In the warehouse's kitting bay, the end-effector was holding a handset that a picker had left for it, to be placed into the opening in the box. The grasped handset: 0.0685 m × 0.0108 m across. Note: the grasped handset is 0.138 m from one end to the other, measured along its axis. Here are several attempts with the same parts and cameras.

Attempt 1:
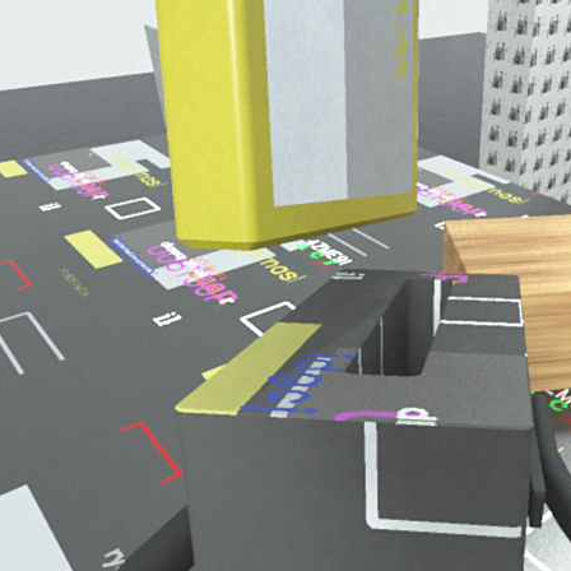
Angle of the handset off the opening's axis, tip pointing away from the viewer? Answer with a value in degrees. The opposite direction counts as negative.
-2.5
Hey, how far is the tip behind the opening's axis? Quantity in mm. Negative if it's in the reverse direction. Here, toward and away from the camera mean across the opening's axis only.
-11.9
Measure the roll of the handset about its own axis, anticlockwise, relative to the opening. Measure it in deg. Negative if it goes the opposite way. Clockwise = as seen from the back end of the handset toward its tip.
-9.2
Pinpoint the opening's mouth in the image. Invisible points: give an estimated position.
(411,313)

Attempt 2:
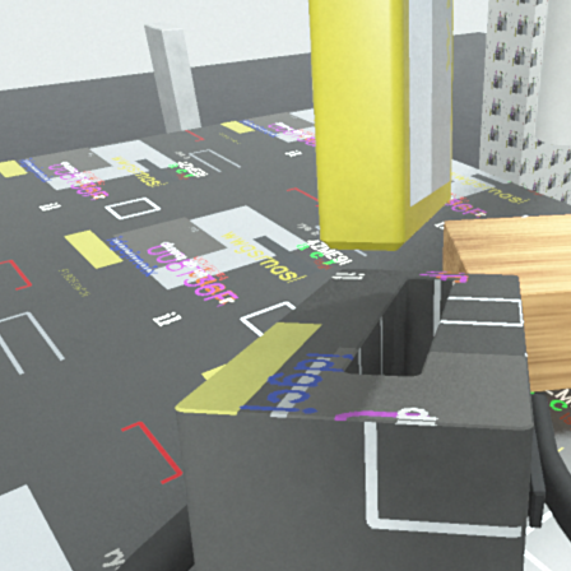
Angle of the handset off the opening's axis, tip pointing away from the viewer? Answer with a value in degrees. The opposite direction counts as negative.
-0.5
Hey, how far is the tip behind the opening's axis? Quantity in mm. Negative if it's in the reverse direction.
-9.3
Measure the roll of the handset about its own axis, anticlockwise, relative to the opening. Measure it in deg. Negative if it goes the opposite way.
-0.5
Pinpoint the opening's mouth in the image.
(411,313)

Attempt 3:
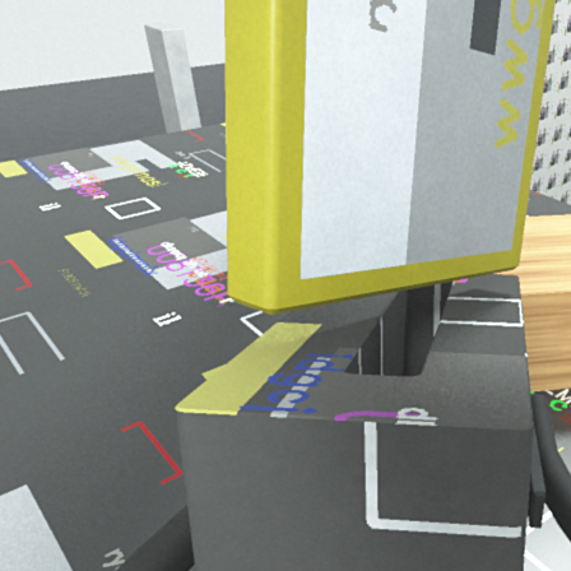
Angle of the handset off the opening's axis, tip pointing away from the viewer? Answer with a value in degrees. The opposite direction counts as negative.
0.5
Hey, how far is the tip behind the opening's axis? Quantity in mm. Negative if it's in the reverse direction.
-4.0
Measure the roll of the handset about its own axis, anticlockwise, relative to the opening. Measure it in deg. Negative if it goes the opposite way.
-32.6
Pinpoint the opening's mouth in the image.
(411,313)

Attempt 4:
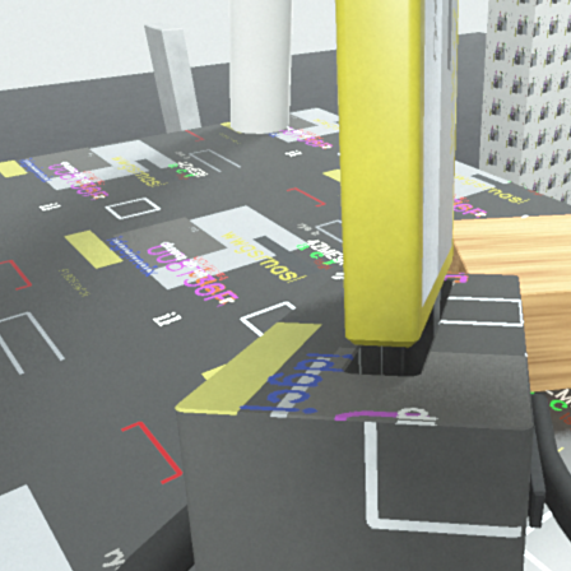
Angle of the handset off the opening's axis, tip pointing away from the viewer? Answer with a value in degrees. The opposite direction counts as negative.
0.0
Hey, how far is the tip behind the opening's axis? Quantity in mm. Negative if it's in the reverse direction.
0.0
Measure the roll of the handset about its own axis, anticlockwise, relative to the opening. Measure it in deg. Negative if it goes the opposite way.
0.0
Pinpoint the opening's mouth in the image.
(411,313)

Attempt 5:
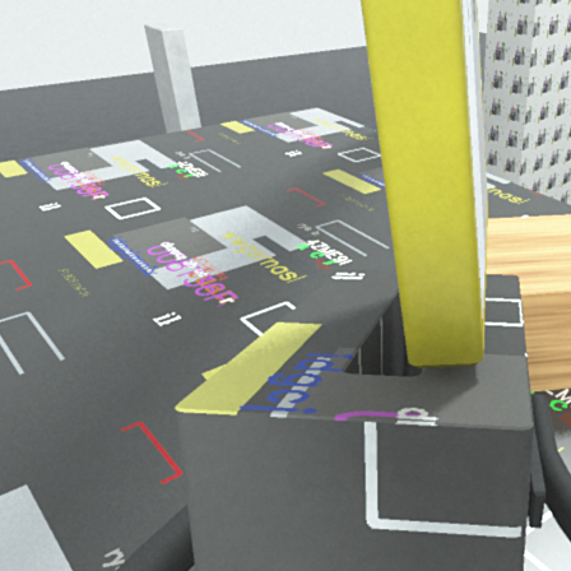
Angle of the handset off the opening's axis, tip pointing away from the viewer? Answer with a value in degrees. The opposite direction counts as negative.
11.8
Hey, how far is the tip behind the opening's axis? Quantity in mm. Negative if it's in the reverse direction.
-3.6
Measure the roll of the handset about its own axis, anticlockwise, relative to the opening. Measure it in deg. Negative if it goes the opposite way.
0.7
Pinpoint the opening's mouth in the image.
(411,313)
